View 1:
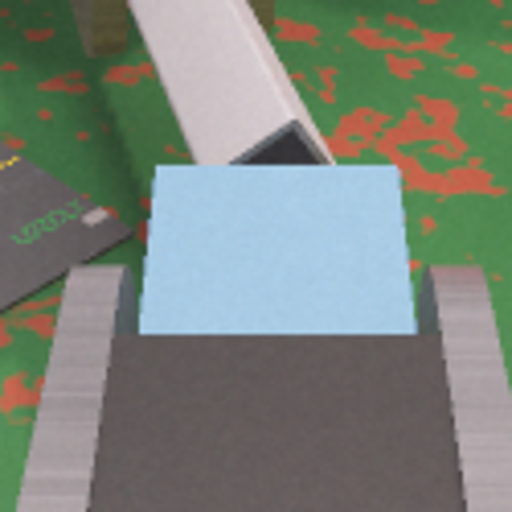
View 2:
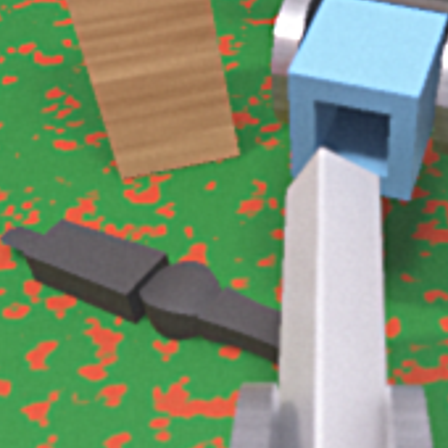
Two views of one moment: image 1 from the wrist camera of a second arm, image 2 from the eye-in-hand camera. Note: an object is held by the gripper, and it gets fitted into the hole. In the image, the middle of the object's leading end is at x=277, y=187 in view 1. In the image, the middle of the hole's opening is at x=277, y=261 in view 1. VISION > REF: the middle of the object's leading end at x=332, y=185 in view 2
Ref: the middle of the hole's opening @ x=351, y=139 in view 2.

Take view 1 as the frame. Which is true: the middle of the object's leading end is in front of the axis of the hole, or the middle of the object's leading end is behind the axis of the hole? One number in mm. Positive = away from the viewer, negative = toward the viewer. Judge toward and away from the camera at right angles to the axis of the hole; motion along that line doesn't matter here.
0.0
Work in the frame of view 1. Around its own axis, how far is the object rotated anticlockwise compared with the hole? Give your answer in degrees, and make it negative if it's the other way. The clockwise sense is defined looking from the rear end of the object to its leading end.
-32
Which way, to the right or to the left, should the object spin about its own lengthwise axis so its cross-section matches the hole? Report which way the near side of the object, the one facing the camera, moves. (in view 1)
Right
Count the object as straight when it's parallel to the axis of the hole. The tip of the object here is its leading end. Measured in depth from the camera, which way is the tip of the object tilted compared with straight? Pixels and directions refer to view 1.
Toward the camera
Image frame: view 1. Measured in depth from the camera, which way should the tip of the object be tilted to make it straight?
Away from the camera
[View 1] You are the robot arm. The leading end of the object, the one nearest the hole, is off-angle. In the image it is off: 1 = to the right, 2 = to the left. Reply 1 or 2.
1
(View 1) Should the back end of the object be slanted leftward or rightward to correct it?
It should be slanted rightward.
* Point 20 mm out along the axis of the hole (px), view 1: x=277, y=128
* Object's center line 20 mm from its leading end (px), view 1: x=224, y=77
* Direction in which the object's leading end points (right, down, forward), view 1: [0.30, 0.60, -0.74]
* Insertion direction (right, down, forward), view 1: [0.04, 0.64, -0.76]
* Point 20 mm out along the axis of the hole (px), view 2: x=315, y=229
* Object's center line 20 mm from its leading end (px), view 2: x=332, y=291
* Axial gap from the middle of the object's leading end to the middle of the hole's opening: 10.6 mm
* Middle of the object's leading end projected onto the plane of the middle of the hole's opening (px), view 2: x=351, y=139
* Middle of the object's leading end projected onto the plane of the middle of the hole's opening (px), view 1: x=278, y=261
